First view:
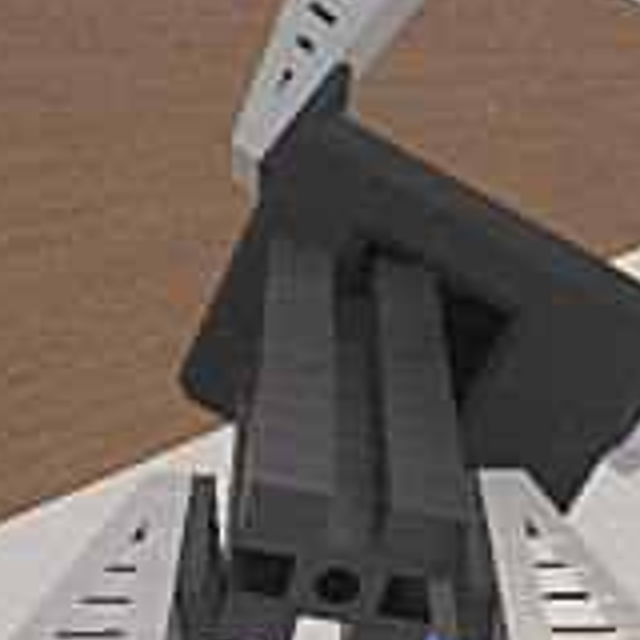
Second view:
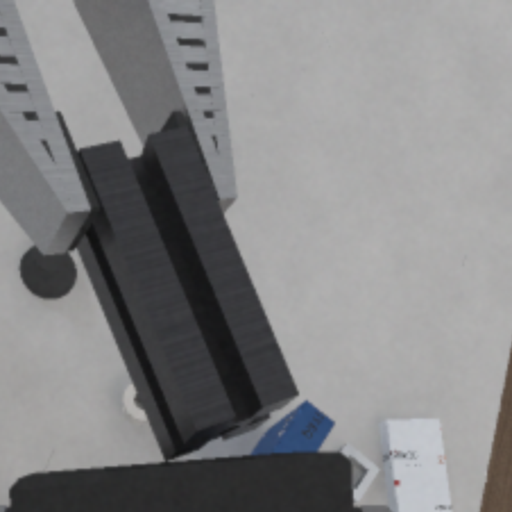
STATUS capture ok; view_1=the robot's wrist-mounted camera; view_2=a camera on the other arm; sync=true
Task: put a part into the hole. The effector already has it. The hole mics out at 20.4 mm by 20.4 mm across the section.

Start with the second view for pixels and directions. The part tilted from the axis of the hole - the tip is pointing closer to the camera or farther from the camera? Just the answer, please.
closer

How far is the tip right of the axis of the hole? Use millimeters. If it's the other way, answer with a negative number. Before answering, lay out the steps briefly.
Tip at (229, 430), hole at (184, 462)
Gap along the axis ≈ 5.0 mm
Pushed straight in, it lands at (231, 458)
Its miss has a component of 47.0 px right
Scale that way ≈ 5.6 px/mm
Offset = 47.0 / 5.6 = 8.4 mm
So: +8.4

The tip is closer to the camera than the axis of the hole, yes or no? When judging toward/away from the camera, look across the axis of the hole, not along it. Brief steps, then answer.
The second view: tip at (229, 430), hole at (184, 462)
The first view: tip at (334, 326), hole at (401, 351)
Let g be the gap along the axis, d the offset away from the second view's camera, and s the offset to the right in the second view
s ≈ 8.4 mm
In the second view it looks 5.1 mm out along the axis: 1.0 g + 0.02 d = 5.1
In the first view it looks 1.9 mm out along the axis: 0.24 g + 0.97 d - 0.1 s = 1.9
Solving: g = 5.1 mm, d = 1.6 mm
So: no

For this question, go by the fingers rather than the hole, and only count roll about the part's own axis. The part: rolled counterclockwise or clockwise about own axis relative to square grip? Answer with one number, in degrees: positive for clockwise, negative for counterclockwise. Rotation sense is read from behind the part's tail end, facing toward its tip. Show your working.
Across its tip, its midline runs from (179, 447) to (276, 413)
Square in the fingers, that would run from (185, 443) to (270, 417)
So it's rolled about 14° clockwise
So: +14

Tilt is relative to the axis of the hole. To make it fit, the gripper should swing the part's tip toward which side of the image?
Left

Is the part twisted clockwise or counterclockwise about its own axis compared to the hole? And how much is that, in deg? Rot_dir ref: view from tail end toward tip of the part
counterclockwise, 12°
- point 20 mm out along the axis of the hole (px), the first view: (378, 387)
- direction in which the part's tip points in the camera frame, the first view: [-0.02, -0.62, 0.78]
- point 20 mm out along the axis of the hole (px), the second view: (175, 346)
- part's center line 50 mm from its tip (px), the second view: (122, 174)
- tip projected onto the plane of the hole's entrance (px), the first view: (341, 319)

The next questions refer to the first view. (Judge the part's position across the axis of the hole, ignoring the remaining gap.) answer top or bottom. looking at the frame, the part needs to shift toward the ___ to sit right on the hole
bottom

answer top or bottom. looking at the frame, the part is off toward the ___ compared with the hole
top
